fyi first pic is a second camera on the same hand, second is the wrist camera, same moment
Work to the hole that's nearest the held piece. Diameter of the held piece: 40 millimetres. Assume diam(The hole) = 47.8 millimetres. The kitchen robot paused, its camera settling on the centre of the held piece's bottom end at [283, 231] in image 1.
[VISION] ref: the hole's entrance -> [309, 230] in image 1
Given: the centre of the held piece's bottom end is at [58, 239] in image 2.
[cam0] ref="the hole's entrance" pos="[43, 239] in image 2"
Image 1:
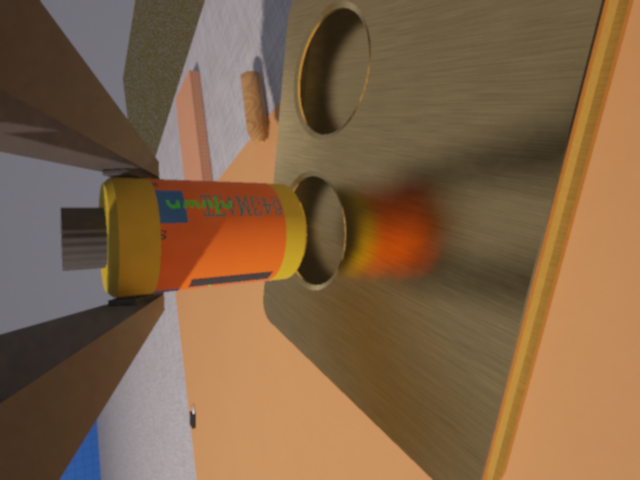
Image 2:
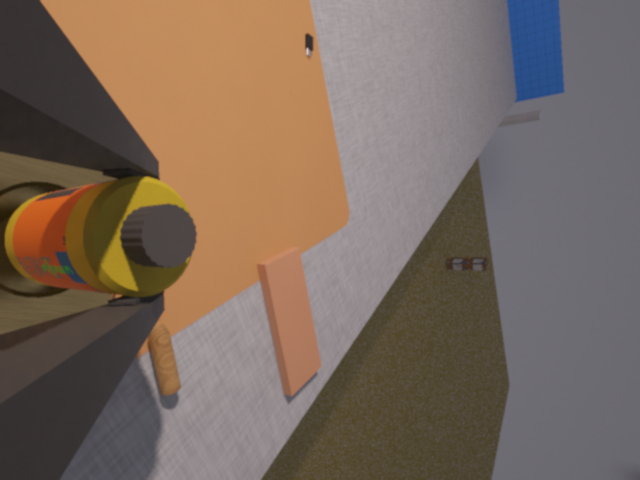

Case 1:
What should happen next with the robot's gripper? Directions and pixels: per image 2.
It's lined up and straight, so guide it straight in.

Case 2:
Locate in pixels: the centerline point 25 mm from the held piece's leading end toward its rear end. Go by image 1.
[228, 233]

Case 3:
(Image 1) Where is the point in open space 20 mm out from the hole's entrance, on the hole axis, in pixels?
[268, 232]

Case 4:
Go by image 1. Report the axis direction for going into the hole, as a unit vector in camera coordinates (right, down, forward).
[0.84, -0.03, 0.54]

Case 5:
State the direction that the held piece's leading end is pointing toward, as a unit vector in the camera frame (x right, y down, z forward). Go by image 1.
[0.84, -0.03, 0.54]

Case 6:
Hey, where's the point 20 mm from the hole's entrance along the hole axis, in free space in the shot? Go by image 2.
[63, 238]

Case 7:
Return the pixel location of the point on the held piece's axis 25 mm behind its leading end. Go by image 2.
[86, 238]

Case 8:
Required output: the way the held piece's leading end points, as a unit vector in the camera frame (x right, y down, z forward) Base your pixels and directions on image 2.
[-0.81, 0.03, 0.59]

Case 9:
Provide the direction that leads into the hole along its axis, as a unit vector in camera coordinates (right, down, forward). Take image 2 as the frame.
[-0.81, 0.03, 0.59]

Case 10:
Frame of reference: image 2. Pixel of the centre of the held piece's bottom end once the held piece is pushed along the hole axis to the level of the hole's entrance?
[47, 239]

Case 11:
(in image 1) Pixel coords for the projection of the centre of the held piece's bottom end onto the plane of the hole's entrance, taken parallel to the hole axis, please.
[307, 230]
